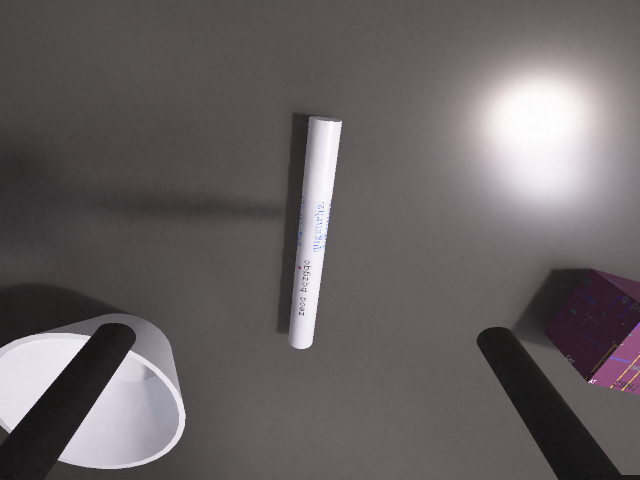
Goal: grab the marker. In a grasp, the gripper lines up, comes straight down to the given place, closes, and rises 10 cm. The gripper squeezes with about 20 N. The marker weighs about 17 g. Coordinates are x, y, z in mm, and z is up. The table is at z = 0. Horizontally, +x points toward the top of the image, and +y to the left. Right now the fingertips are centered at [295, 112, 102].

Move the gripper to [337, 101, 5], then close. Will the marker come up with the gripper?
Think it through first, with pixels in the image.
Open fingertips: [226, 141] and [434, 146]
Their height above the table: 5 mm
Way in: clear.
The fingers overlap it by 11 mm from their tips.
Width at the pads: 15 mm
Once gripped, the pads press on it about 5° from head-on.
Weight: about 17 g
Center of mass: [311, 245], 57 mm horizontally from the middle of where it's gripped
The pads can hold that.
Answer: Yes.

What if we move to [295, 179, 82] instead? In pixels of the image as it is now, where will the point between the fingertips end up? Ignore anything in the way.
[126, 299]

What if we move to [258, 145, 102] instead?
[220, 418]
